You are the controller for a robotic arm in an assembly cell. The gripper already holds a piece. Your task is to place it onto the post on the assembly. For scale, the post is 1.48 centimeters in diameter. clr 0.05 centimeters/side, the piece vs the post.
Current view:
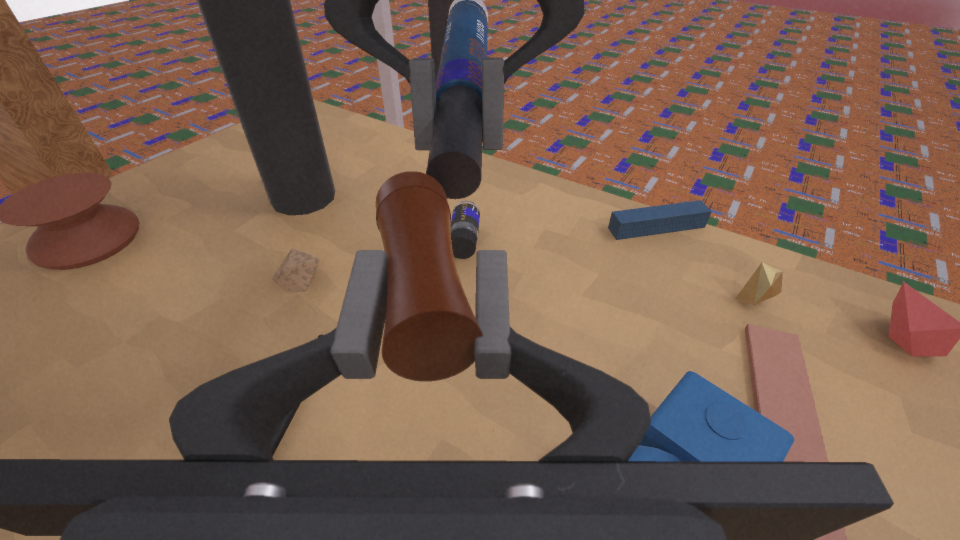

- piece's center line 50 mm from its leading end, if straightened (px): [382, 356]
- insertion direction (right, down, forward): [0.01, -0.71, 0.71]
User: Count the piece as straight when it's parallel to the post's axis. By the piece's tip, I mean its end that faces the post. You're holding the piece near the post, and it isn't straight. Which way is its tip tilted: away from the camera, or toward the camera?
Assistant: away
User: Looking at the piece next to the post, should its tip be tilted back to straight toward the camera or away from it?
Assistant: Its tip should be tilted back toward the camera.
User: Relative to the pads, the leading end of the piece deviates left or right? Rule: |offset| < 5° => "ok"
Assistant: left
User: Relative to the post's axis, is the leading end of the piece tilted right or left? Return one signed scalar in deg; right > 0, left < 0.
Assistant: -10
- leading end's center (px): [411, 203]
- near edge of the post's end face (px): [458, 152]
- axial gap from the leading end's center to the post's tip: 2 mm
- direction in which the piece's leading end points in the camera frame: [-0.19, -0.61, 0.77]
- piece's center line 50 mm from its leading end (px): [431, 334]
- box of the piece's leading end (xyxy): [375, 170, 446, 232]
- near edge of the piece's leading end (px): [414, 170]
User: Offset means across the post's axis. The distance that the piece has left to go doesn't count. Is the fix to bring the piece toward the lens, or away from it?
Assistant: Toward the lens, 9 mm.
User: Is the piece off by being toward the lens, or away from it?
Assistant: Away from the lens, 9 mm.
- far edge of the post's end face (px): [449, 198]
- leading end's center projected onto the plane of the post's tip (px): [412, 198]
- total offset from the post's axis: 14 mm
